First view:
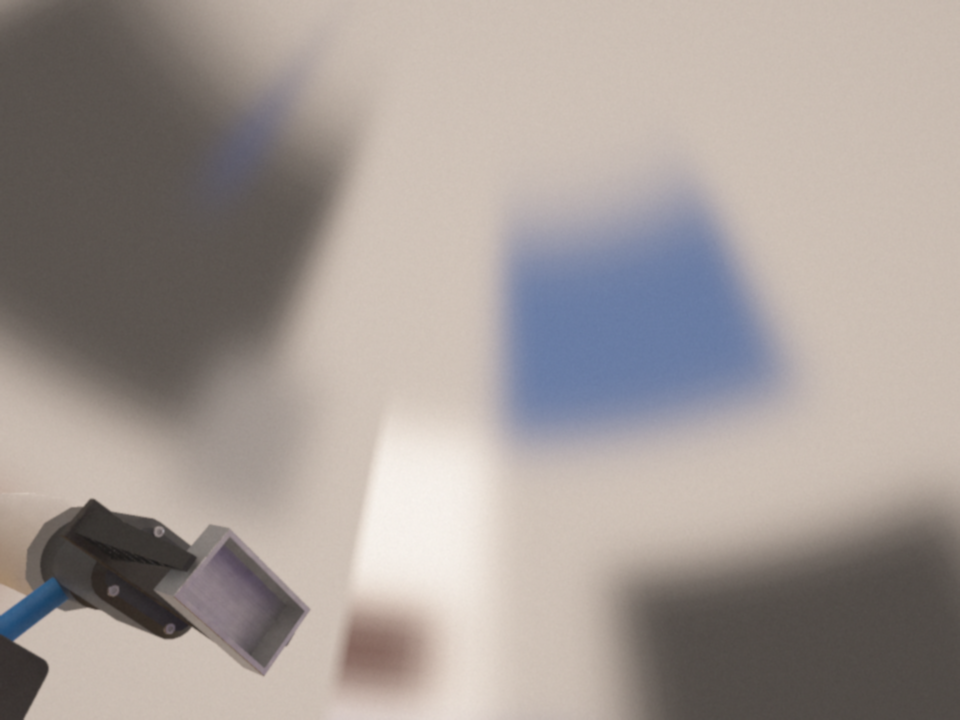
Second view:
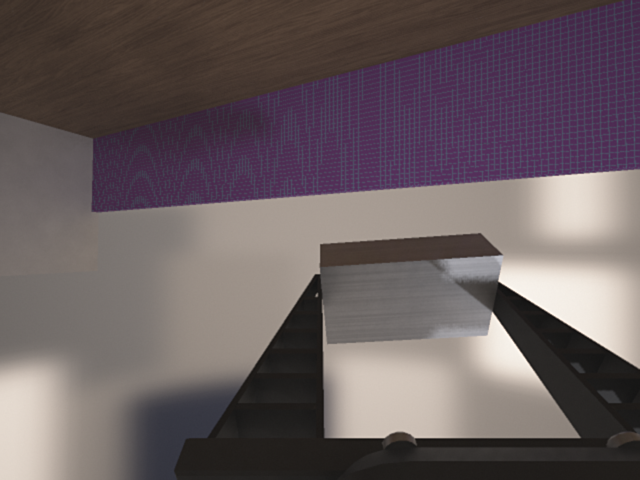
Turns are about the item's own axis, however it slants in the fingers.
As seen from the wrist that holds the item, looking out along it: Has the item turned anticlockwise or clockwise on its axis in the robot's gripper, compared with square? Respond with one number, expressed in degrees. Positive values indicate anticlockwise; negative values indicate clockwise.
5
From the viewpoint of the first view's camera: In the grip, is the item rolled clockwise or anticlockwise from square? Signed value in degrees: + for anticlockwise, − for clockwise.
-5
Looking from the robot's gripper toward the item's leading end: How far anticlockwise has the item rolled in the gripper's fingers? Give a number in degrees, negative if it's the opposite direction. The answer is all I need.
5
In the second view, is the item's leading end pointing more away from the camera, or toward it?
away
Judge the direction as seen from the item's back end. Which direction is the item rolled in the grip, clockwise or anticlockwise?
anticlockwise
